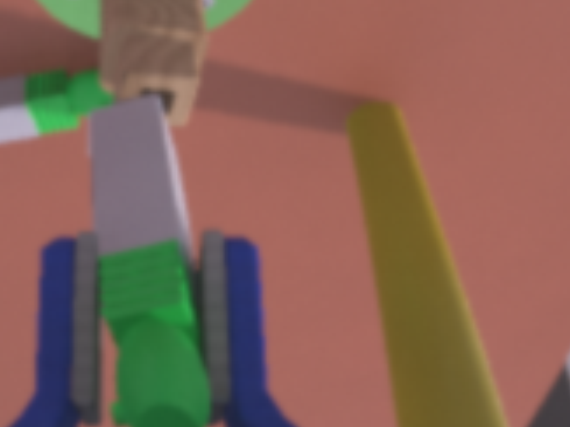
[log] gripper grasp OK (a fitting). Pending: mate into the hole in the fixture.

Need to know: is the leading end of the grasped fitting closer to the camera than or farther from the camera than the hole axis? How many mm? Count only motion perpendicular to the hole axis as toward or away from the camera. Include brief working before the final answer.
Leading end at [130, 111], hole at [155, 101]
Gap along the axis ≈ 2.2 mm
Pushed straight in, it lands at [130, 100]
Its miss has a component of 2.7 px closer to the camera
Scale that way ≈ 4.5 px/mm
Offset = 2.7 / 4.5 = 0.6 mm
Answer: 0.6 mm closer
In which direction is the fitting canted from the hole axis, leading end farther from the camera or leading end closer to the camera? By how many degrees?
18 degrees farther
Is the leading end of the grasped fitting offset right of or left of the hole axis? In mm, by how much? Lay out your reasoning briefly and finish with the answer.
Leading end at [130, 111], hole at [155, 101]
Gap along the axis ≈ 2.2 mm
Pushed straight in, it lands at [130, 100]
Its miss has a component of 25.3 px left
Scale that way ≈ 6.76 px/mm
Offset = 25.3 / 6.76 = 3.7 mm
Answer: 3.7 mm left
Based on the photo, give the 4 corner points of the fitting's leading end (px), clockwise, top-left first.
[109, 101], [142, 93], [150, 120], [118, 128]
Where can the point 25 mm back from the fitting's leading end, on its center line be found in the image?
[142, 216]
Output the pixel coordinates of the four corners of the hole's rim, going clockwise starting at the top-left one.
[140, 87], [177, 90], [170, 115], [133, 112]
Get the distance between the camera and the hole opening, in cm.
13.2 cm
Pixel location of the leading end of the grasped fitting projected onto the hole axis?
[156, 112]
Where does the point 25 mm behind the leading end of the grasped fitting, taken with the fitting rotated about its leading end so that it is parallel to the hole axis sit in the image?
[135, 257]
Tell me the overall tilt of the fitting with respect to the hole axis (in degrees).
18
